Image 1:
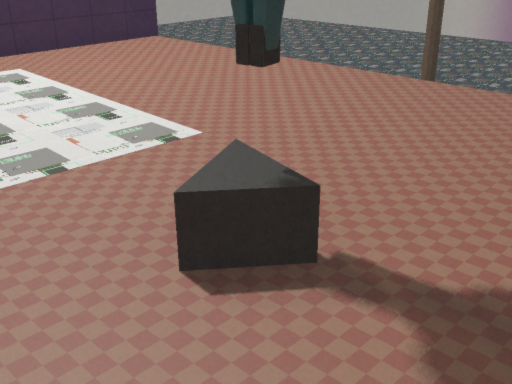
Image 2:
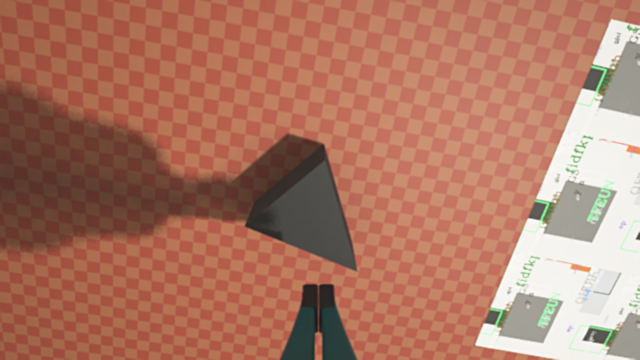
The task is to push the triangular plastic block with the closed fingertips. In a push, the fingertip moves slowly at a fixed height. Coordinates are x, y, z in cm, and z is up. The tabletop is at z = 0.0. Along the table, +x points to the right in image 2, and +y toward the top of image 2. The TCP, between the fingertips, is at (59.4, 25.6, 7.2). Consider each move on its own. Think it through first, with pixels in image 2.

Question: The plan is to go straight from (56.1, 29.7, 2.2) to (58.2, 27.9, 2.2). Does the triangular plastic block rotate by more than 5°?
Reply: Center of mass: (310, 208)
Path: (254, 171) to (295, 202)
Looking along the push, its line passes 0.1 cm right of the center of mass.
That leaves almost no lever to turn it.
Answer: No.

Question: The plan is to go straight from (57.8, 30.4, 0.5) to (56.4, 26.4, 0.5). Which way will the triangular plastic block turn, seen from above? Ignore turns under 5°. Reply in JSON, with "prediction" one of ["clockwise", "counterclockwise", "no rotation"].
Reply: Center of mass: (310, 208)
Path: (287, 149) to (265, 215)
Looking along the push, its line passes 2.2 cm right of the center of mass.
Pushing on the right turns it counterclockwise.
Answer: {"prediction": "counterclockwise"}
